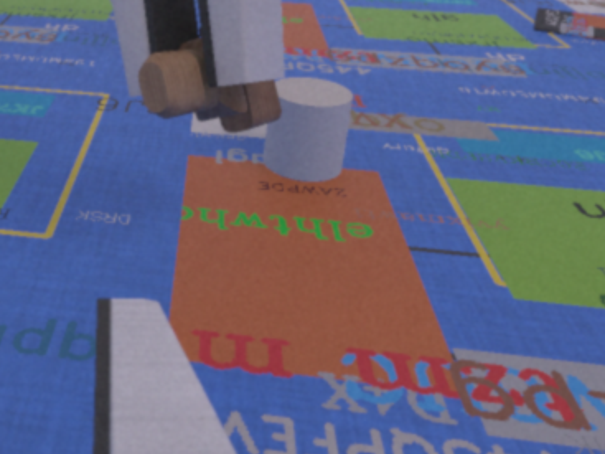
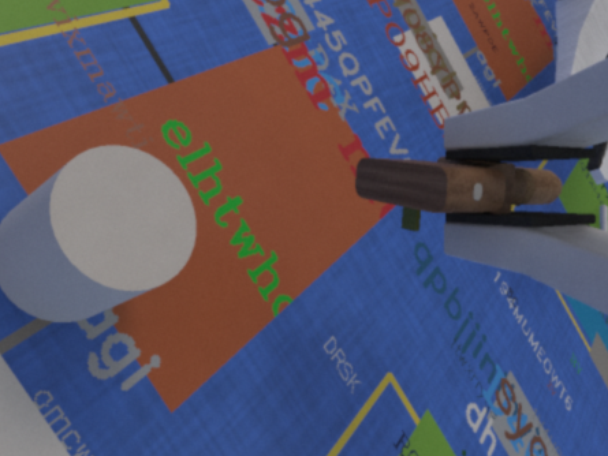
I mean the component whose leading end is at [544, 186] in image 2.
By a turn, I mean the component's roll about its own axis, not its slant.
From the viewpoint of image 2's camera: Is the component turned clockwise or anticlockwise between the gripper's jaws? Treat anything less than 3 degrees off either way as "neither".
Clockwise
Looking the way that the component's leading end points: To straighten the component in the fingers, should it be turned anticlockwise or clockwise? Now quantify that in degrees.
Anticlockwise, 6 degrees
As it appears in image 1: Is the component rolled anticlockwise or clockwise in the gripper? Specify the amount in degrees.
Anticlockwise, 6 degrees
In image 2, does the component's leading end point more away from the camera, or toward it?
Away
